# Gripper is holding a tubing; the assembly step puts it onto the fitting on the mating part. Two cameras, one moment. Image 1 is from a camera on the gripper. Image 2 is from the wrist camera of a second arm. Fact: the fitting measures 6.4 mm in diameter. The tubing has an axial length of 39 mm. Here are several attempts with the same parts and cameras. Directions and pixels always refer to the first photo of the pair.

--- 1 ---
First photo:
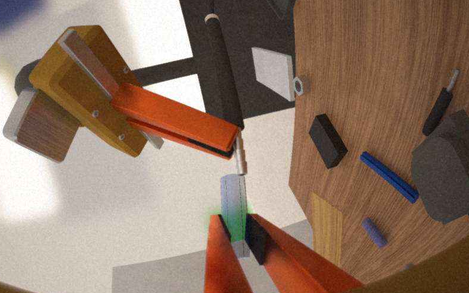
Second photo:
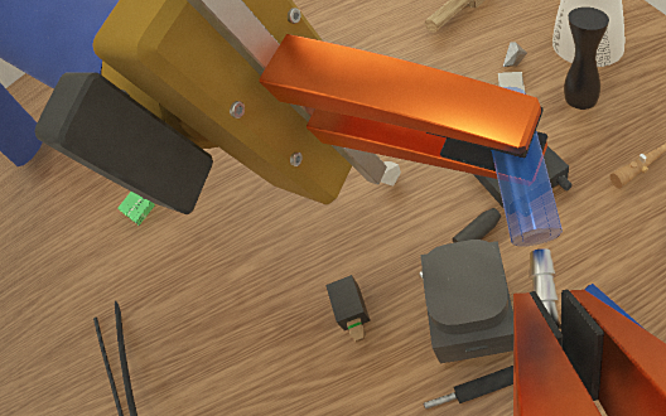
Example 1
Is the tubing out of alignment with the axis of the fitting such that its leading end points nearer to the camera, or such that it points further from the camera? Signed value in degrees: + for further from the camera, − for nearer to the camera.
7
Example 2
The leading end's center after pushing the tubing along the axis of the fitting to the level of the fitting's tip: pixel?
(232, 175)
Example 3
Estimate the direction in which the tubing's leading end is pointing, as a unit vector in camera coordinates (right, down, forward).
[0.01, -0.89, 0.45]

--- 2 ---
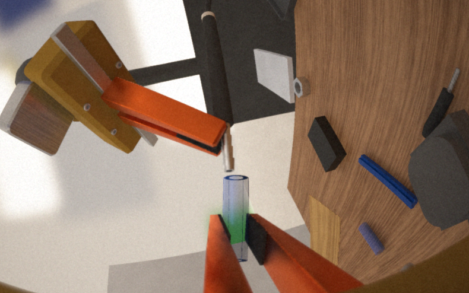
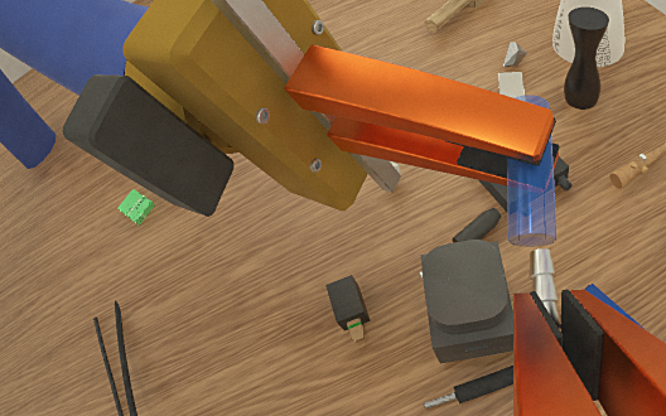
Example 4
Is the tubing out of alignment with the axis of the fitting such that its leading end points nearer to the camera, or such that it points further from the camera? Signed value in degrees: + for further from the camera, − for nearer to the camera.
-4
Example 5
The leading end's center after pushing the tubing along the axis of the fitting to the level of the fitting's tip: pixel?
(235, 169)
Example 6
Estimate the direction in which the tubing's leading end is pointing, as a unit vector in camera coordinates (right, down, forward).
[0.05, -0.96, 0.28]

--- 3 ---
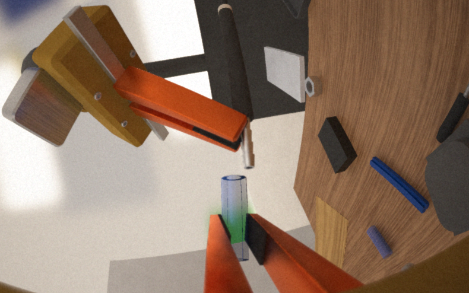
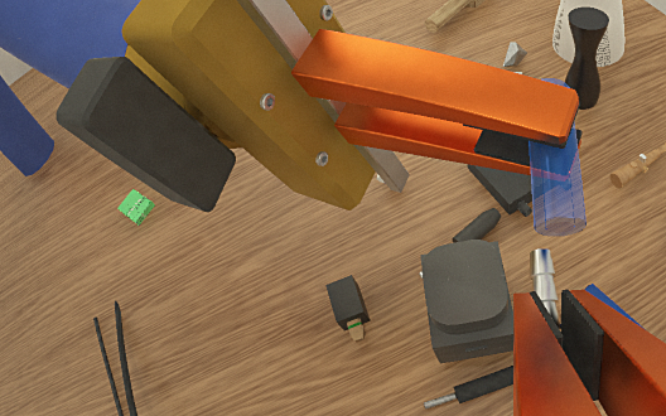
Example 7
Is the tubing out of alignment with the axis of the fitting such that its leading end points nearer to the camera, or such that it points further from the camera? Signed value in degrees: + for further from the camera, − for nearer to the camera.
-3
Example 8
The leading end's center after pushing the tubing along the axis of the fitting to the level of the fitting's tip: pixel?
(233, 171)
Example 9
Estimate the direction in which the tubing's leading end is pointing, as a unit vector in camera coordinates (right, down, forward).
[0.01, -0.95, 0.30]

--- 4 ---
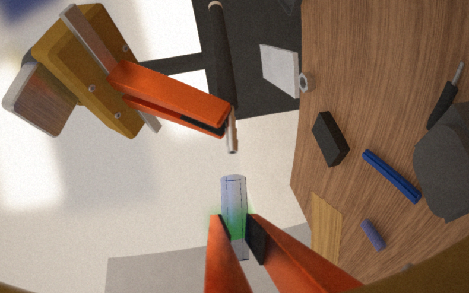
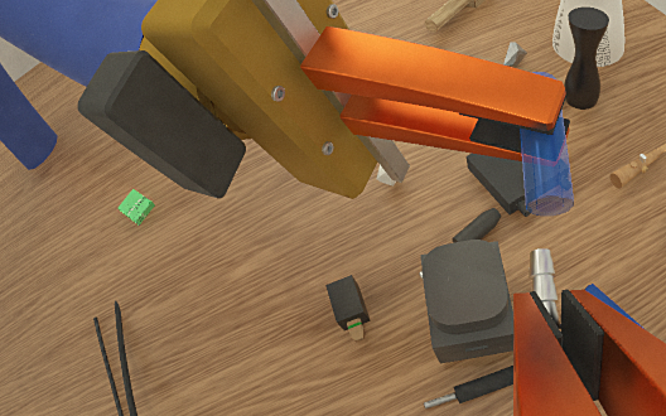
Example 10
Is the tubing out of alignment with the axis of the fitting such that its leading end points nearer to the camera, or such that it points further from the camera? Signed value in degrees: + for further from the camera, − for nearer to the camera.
-2
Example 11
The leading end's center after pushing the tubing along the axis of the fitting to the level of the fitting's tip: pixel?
(231, 155)
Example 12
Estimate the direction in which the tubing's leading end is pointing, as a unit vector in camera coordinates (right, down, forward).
[0.00, -0.95, 0.32]

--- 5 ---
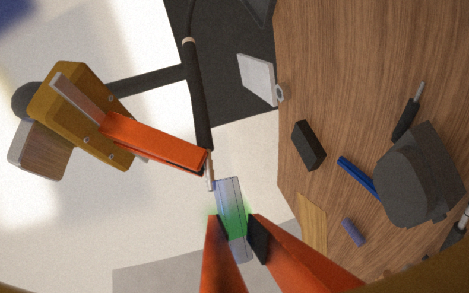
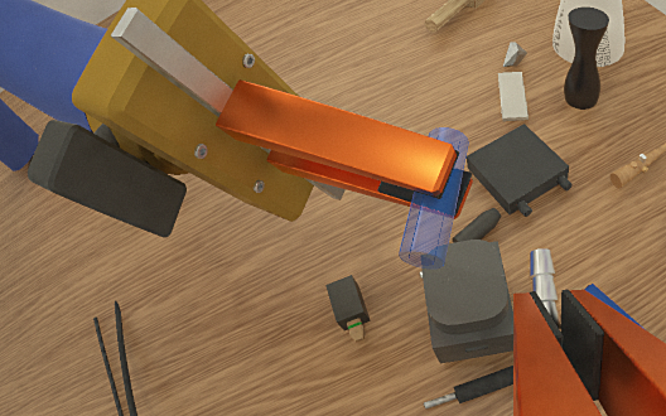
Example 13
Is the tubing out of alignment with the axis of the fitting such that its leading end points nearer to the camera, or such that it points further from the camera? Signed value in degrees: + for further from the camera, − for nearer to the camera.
-12
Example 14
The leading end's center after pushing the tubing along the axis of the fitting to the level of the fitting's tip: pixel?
(223, 173)
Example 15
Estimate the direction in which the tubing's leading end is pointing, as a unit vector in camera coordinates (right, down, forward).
[-0.19, -0.97, 0.15]
